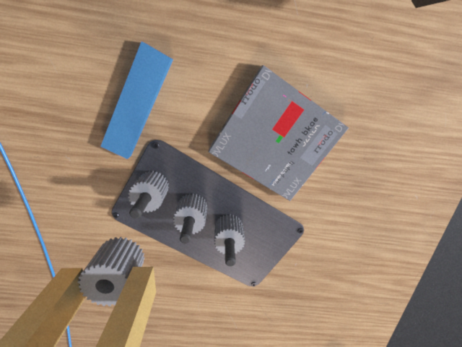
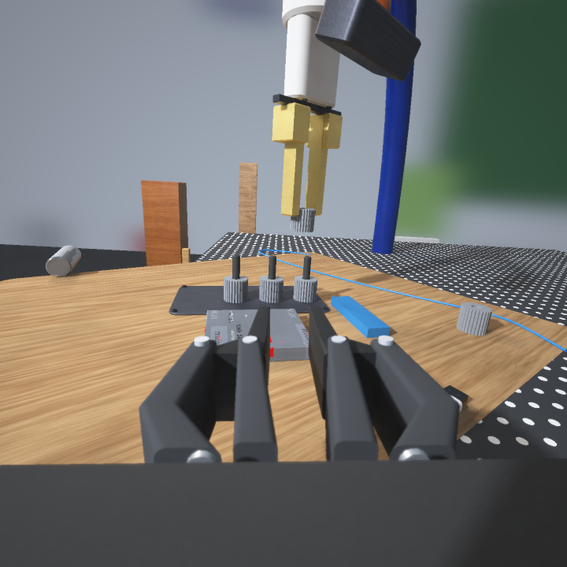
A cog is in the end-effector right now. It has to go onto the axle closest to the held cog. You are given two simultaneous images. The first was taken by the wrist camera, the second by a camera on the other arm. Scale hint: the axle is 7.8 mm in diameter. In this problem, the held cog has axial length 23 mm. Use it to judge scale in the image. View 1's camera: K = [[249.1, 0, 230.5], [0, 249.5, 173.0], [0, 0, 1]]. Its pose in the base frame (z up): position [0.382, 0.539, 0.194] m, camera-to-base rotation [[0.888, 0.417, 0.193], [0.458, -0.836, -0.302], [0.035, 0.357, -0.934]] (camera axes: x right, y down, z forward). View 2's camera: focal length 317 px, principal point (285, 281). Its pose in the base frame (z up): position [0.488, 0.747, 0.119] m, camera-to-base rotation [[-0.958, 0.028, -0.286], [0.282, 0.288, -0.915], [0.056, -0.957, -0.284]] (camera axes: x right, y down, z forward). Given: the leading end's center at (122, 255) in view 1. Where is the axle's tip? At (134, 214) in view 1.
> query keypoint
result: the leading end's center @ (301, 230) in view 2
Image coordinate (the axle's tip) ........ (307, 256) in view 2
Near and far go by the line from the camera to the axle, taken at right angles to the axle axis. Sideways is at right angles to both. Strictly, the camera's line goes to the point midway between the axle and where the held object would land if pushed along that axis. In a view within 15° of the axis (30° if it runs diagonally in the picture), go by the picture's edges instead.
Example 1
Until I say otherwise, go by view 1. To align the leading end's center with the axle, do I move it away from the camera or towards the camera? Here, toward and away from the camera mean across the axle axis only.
Towards
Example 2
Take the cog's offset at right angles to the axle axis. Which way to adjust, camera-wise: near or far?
Near.
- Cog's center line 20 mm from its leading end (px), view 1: (107, 281)
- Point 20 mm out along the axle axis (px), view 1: (123, 231)
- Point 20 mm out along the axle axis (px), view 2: (309, 237)
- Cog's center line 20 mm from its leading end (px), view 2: (303, 211)
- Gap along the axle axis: 26 mm
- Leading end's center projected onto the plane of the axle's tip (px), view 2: (300, 254)
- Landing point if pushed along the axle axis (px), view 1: (136, 229)
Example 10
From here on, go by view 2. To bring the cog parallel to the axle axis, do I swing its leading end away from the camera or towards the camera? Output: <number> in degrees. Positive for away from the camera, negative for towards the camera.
-1.3
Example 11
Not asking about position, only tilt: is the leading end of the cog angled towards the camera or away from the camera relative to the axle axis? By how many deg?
Away, 1.3 degrees
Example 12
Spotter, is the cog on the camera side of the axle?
No
